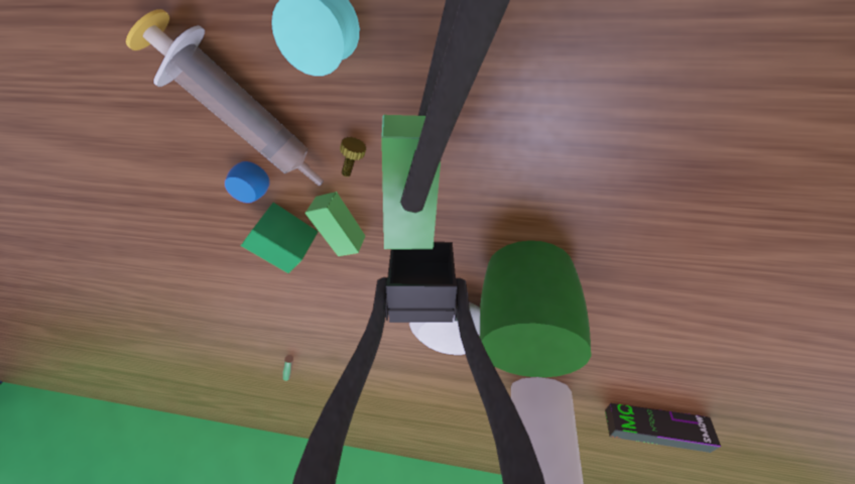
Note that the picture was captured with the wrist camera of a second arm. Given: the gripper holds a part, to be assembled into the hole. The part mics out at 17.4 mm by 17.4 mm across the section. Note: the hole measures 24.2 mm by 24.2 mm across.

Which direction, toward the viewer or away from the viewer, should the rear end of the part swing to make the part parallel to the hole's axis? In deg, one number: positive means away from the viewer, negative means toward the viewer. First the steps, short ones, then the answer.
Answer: If it were straight, the part would be seen about 51° from end-on
It's seen about 51° from end-on
Its rear end leans 51 - 51 = 0°
=> 0
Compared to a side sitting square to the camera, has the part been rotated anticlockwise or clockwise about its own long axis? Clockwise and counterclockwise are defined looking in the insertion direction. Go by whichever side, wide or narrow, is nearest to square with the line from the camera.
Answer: anticlockwise
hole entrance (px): (421, 262)
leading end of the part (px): (407, 234)
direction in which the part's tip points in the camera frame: [-0.06, 0.76, 0.64]
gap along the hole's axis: 14.6 mm
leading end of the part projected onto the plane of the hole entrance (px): (408, 262)
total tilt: 2°
